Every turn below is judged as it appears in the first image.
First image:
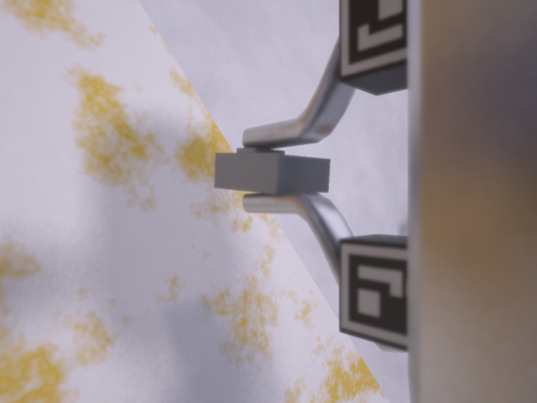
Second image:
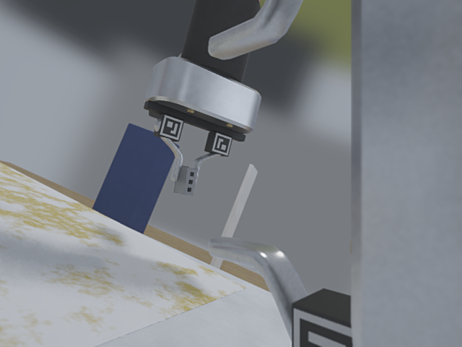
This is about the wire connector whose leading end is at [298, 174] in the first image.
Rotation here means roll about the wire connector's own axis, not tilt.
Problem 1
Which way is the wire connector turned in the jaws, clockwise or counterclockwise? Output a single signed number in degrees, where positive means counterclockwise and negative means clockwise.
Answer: -5
